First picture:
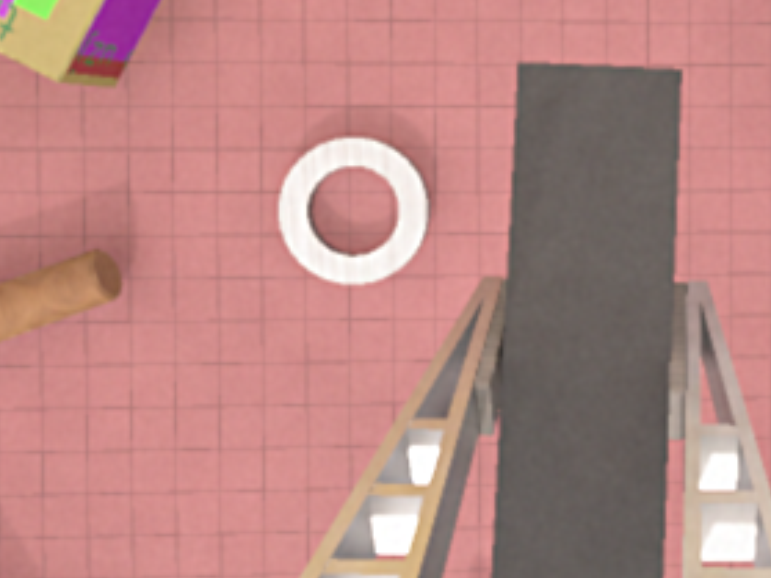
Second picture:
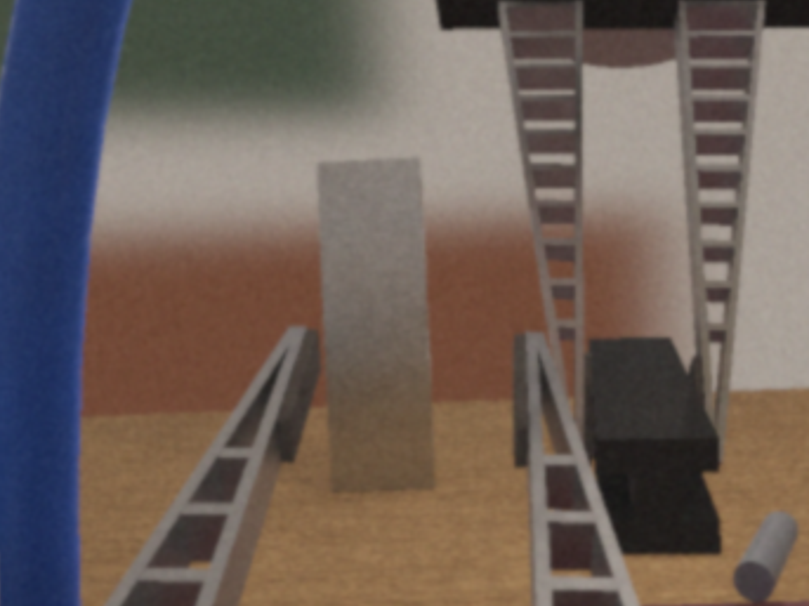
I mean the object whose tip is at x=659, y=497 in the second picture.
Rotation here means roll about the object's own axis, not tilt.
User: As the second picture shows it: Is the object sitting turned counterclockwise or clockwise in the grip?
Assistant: counterclockwise
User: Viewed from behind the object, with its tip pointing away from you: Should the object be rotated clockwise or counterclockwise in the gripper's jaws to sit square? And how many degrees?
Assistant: 2.7° counterclockwise
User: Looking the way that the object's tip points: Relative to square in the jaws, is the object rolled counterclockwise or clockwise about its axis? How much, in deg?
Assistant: 2.7° clockwise
